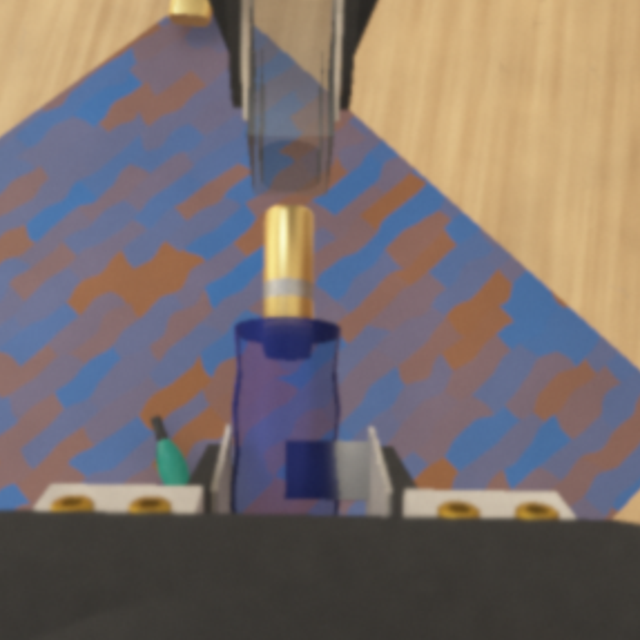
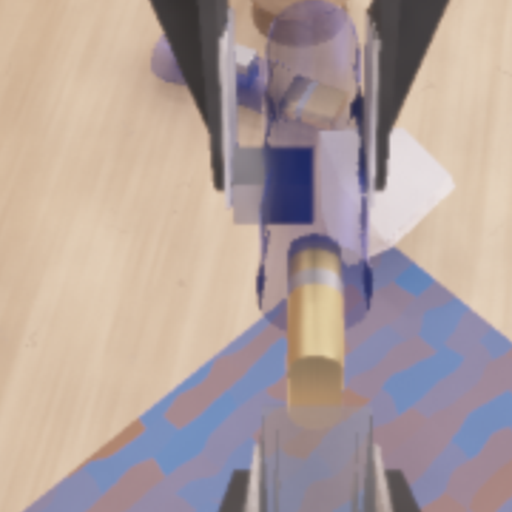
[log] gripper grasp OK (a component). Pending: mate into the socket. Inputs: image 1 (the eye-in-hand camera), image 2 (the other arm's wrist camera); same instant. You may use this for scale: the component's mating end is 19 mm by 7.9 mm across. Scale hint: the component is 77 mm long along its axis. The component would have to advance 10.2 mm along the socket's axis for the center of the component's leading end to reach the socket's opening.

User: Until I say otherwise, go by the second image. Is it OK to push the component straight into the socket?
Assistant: Yes. It's lined up and straight, so slide it straight in.

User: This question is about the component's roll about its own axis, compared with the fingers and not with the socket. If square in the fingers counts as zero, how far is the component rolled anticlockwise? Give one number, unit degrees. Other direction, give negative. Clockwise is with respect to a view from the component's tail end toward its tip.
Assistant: 0
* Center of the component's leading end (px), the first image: (289, 224)
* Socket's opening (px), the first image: (290, 168)
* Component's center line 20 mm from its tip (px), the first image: (287, 340)
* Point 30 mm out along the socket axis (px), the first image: (287, 339)
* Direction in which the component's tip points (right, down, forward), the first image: [0.02, -0.98, 0.19]
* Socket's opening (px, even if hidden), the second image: (315, 456)
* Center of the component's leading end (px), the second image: (315, 393)
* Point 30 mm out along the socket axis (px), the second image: (314, 285)
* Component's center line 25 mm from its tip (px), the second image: (314, 259)
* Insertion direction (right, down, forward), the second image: [0.00, 0.80, -0.60]
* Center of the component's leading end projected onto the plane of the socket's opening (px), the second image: (315, 456)
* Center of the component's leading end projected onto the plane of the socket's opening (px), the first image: (290, 168)

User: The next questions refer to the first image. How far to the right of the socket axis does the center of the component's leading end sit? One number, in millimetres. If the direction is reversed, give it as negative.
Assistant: 0.0
